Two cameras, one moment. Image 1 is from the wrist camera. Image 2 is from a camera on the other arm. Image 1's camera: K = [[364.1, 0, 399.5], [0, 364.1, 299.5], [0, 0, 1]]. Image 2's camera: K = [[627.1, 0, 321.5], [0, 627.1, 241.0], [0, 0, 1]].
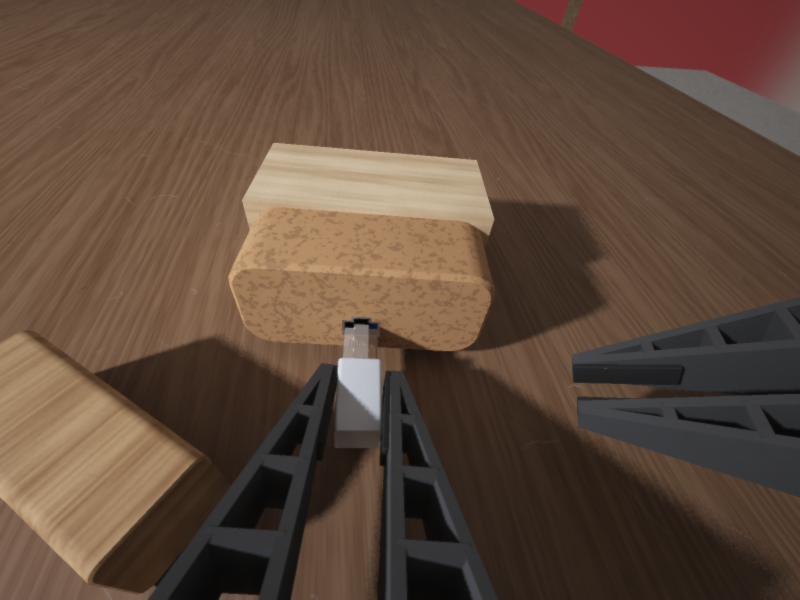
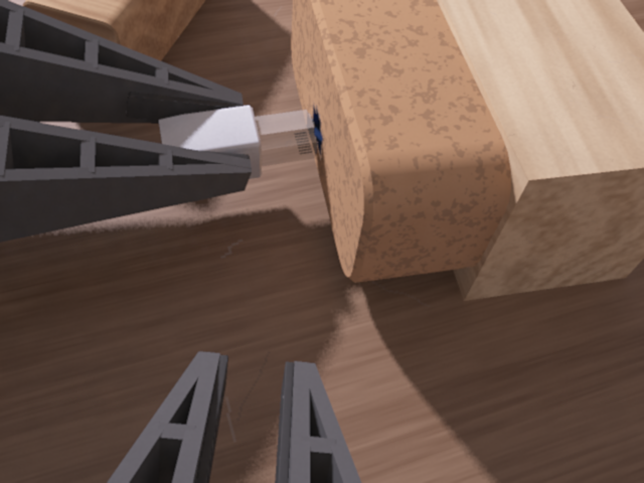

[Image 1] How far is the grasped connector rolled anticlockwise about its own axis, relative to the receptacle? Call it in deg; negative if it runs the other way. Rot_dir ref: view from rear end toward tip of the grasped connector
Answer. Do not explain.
-3

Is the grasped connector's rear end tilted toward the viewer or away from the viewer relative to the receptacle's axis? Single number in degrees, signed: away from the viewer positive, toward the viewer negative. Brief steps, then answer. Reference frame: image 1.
If it were straight, the grasped connector would be seen about 53° from end-on
It's seen about 54° from end-on
Its rear end leans 54 - 53 = 1° away from the viewer, so its tip points toward the viewer
So: +1
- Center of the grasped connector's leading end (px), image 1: (360, 333)
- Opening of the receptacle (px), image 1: (361, 328)
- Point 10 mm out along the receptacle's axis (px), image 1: (358, 351)
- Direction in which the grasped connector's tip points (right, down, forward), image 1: [-0.05, -0.75, 0.66]
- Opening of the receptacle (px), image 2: (317, 131)
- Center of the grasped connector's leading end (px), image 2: (311, 133)
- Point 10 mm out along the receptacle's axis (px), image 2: (280, 134)
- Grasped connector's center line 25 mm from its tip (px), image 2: (219, 147)
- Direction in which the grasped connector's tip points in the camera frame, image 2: [0.97, -0.17, 0.18]
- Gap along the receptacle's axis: 1.5 mm
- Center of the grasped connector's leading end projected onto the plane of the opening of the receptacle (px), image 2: (317, 133)
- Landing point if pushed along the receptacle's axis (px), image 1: (360, 330)

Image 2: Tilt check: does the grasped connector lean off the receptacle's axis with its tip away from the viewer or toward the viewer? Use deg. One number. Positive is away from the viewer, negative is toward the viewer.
+1
